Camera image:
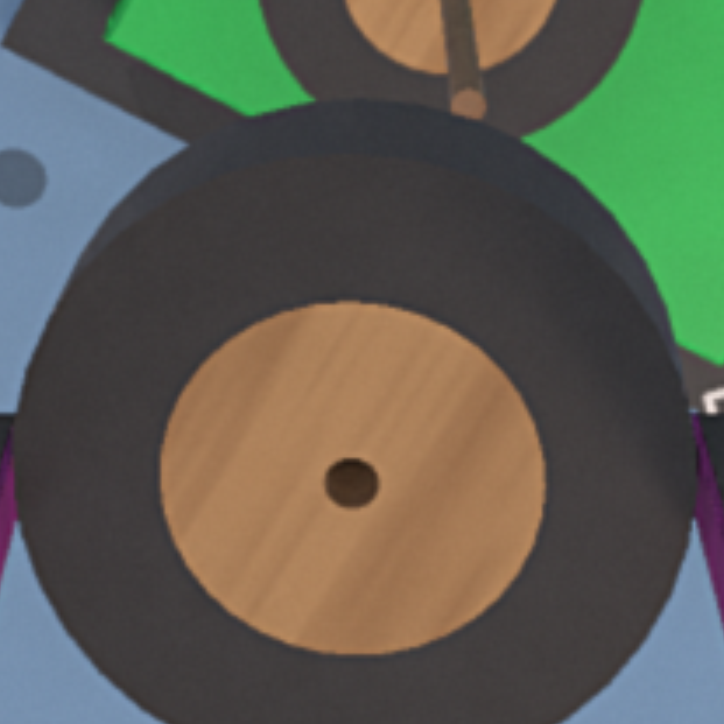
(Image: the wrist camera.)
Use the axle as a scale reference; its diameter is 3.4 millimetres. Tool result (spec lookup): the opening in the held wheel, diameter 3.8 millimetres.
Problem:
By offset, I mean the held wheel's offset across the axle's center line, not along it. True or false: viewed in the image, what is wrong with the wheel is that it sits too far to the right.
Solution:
False
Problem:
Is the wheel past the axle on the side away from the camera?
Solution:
No
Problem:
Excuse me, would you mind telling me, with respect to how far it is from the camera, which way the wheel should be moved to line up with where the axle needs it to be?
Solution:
Farther from the camera
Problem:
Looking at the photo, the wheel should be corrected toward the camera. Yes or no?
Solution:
No
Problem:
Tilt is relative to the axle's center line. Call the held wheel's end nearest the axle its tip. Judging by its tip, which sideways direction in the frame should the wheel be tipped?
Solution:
Left
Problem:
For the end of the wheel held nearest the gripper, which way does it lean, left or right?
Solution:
left
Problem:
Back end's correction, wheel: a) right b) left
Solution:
a
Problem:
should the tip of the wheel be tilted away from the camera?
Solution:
no
